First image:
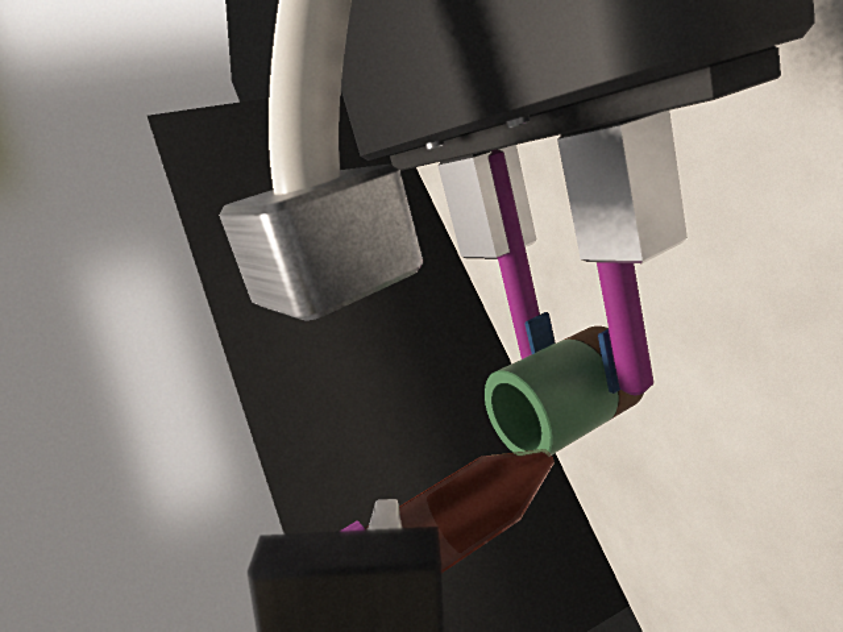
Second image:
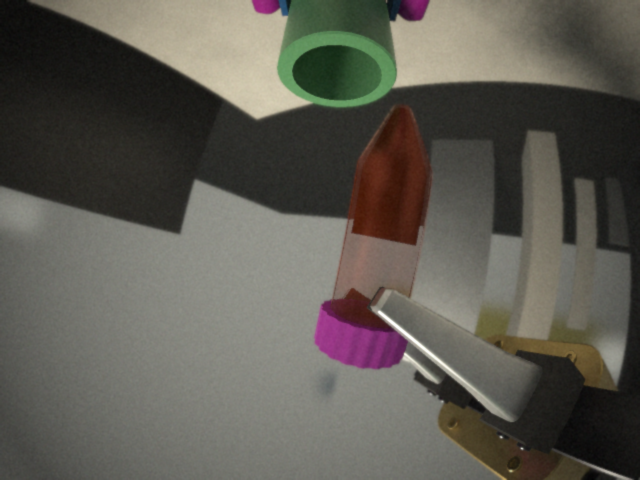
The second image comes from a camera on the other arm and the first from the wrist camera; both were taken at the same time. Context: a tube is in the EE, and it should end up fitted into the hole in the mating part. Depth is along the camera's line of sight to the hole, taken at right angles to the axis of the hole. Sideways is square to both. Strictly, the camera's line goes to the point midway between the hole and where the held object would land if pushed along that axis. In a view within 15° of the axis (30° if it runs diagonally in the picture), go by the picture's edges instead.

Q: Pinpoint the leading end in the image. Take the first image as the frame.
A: (548, 456)
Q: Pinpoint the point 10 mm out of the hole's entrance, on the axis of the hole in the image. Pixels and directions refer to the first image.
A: (487, 431)
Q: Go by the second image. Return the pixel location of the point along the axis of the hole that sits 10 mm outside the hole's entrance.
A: (335, 110)
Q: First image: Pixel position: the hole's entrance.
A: (515, 417)
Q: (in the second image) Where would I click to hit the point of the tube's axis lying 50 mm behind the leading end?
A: (366, 317)
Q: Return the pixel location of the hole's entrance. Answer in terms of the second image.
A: (336, 76)
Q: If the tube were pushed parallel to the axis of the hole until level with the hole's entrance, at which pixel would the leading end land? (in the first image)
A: (560, 449)
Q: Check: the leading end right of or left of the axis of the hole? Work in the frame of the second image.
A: Right
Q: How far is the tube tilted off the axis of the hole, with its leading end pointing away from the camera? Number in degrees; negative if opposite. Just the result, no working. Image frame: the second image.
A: -6
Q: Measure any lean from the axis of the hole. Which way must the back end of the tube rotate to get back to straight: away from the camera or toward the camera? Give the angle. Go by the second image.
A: Toward the camera, 6°
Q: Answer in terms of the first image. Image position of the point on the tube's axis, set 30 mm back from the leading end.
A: (450, 519)
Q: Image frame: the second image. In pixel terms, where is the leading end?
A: (402, 108)
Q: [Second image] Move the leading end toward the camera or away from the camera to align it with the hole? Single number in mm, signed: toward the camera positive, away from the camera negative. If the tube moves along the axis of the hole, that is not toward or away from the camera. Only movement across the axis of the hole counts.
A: 7.3
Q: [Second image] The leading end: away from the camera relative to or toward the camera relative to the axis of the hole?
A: Away
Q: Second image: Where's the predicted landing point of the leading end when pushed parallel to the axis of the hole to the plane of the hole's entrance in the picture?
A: (400, 94)
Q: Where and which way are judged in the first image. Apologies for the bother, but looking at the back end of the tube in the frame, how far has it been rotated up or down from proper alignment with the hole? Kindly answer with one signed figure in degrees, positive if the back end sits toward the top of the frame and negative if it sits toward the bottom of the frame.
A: -2°
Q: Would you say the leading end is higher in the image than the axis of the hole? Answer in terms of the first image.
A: No
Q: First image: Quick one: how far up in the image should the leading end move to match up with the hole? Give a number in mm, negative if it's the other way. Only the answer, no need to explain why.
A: 12.9
